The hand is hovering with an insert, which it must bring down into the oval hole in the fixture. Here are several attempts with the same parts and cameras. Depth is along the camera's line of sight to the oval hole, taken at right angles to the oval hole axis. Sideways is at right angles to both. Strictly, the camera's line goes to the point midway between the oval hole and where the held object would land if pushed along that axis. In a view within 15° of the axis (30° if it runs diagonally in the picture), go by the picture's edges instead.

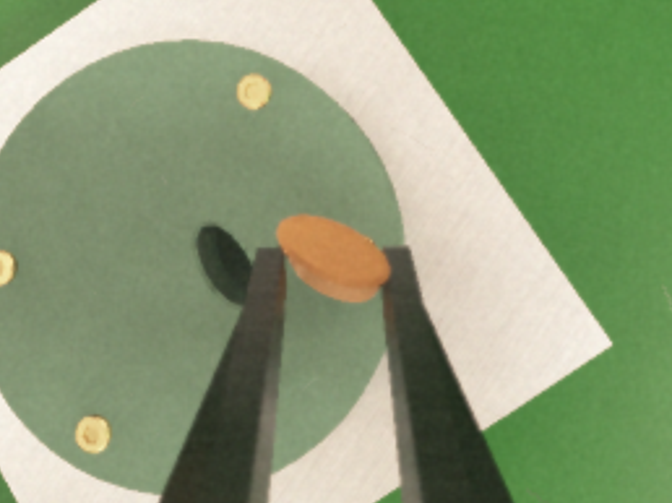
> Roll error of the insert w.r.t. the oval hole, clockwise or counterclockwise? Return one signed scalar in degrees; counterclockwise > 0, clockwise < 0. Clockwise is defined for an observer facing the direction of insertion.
32.3
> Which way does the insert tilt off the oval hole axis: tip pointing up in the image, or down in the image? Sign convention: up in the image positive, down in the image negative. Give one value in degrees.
-9.0
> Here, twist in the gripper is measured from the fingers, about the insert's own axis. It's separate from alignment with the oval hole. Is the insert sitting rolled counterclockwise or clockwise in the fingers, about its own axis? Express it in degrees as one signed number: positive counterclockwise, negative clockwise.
-25.1
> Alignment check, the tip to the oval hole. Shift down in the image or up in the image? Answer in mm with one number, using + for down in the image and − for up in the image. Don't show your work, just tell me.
-1.3

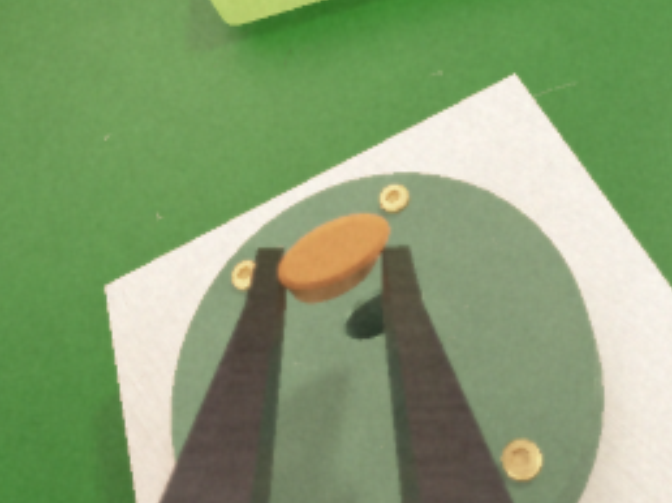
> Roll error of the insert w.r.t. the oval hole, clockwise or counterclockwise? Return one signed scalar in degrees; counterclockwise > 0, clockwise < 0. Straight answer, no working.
3.6
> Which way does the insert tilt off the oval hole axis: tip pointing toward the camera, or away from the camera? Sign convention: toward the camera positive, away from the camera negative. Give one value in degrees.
-30.8
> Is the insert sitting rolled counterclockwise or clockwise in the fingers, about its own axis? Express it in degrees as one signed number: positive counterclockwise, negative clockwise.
26.6
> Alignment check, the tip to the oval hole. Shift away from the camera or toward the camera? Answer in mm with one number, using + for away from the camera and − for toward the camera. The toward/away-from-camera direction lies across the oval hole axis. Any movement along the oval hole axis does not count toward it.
0.6

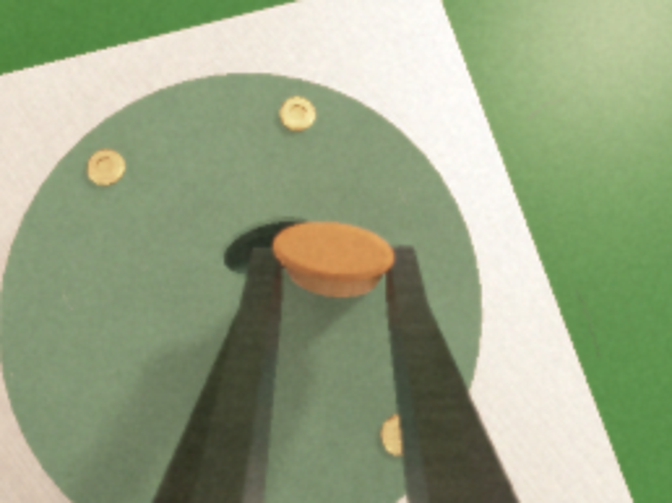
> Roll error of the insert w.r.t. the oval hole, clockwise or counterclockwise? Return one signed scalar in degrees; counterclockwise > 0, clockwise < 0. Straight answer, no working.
-24.8
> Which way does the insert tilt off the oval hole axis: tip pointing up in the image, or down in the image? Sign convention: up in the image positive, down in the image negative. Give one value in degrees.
1.8
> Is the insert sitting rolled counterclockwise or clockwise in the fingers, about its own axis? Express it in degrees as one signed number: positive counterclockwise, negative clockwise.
-7.4
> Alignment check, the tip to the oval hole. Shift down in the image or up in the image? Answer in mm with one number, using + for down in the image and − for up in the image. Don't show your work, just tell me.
-4.9
